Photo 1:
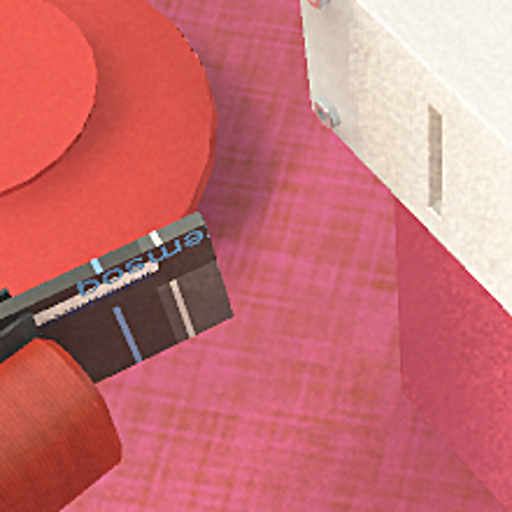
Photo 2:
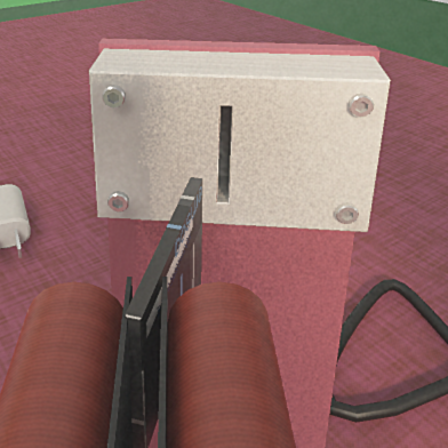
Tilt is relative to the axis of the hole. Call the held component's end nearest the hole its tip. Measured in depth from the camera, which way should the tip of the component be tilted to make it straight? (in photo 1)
Away from the camera

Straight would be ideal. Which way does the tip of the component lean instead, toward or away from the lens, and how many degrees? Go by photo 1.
Toward the lens, 7°

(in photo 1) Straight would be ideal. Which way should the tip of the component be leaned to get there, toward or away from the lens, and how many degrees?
Away from the lens, 7°

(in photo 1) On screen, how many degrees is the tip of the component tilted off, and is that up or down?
8°, down

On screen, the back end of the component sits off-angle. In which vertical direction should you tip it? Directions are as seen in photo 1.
Down

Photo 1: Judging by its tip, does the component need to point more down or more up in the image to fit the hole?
up

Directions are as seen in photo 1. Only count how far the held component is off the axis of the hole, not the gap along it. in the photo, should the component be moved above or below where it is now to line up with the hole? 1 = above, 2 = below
2

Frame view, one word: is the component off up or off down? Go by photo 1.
up

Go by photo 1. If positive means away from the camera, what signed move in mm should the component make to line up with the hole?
-1.0 mm

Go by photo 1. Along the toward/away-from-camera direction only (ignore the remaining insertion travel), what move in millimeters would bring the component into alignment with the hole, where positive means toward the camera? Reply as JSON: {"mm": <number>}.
{"mm": 1.0}

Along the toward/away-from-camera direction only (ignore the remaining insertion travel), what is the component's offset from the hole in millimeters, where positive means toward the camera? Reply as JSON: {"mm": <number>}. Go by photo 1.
{"mm": -1.0}
